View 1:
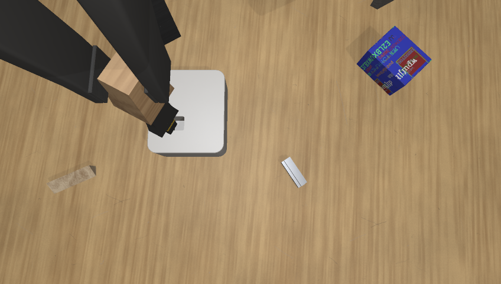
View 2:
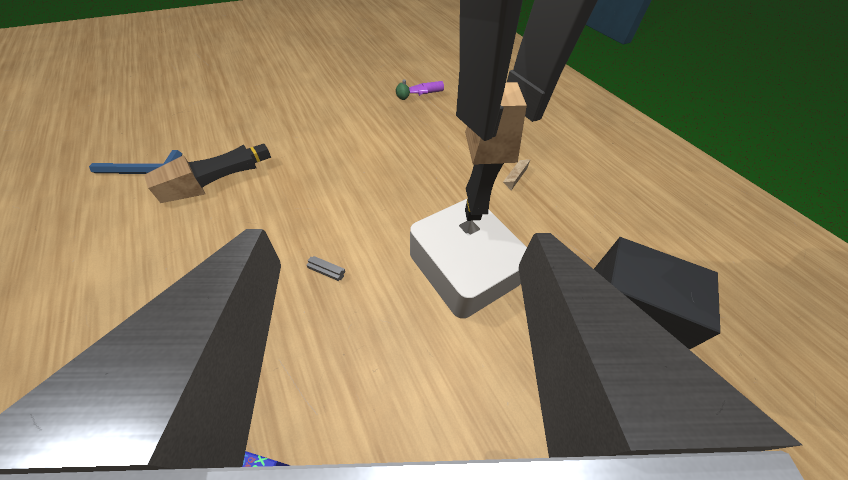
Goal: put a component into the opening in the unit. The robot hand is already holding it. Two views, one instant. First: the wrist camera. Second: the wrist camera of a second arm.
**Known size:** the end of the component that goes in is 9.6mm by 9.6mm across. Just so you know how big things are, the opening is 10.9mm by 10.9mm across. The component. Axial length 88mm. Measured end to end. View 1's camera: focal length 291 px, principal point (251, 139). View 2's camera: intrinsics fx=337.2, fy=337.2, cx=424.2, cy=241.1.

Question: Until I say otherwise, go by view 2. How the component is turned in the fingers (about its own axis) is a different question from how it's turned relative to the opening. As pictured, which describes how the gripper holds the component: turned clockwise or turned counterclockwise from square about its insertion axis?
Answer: It's held turned clockwise from square.
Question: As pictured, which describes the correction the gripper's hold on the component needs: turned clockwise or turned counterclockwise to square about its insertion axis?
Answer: It needs to be turned counterclockwise.
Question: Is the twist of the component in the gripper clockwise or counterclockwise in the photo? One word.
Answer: clockwise
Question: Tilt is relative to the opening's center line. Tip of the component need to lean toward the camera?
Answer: Yes
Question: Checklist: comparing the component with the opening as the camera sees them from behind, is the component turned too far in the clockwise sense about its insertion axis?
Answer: Yes
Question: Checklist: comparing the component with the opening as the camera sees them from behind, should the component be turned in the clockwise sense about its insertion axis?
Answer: No
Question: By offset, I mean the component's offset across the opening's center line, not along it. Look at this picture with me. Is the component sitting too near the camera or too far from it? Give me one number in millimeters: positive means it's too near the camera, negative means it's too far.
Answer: -5.7 mm
